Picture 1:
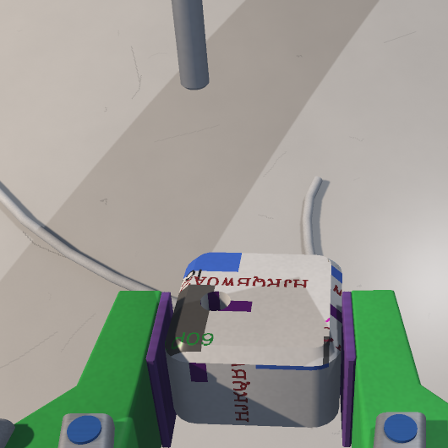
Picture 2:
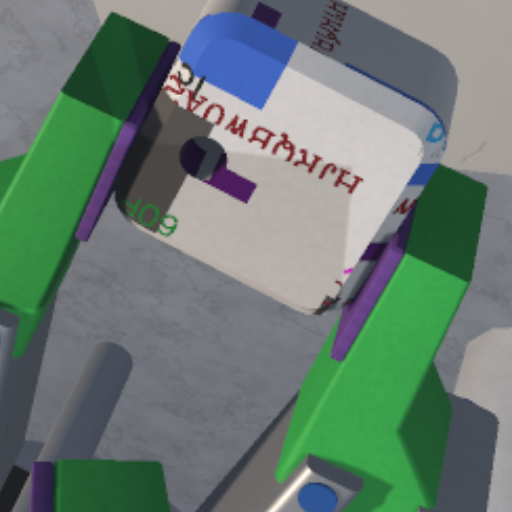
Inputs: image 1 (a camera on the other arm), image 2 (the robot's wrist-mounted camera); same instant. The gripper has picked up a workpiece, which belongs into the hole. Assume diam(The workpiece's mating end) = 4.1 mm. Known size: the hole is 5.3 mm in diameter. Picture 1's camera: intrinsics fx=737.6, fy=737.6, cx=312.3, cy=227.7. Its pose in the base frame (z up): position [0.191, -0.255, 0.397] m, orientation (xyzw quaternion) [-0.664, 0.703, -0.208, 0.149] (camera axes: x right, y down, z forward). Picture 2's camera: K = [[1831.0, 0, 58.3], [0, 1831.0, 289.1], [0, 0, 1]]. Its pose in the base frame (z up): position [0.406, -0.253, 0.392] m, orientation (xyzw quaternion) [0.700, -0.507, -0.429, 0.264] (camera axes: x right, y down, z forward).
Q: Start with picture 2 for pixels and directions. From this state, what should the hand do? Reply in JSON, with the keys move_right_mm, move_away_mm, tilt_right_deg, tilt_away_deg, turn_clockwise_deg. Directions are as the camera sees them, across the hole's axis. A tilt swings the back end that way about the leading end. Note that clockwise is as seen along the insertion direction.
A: {"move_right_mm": 0.0, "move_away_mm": 0.1, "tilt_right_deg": 0, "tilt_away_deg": 0, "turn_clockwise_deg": 0}
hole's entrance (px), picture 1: (215, 301)
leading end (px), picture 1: (195, 85)
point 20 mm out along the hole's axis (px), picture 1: (206, 204)
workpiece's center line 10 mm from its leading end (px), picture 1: (188, 16)
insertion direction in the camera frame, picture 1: [0.00, 0.82, 0.57]
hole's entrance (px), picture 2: (203, 158)
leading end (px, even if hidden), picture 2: (112, 358)
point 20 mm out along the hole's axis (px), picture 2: (161, 249)
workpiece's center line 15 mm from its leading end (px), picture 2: (66, 455)
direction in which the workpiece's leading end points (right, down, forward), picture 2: [0.27, -0.50, 0.82]
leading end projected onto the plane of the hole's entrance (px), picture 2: (203, 157)
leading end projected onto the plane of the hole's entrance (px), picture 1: (215, 300)
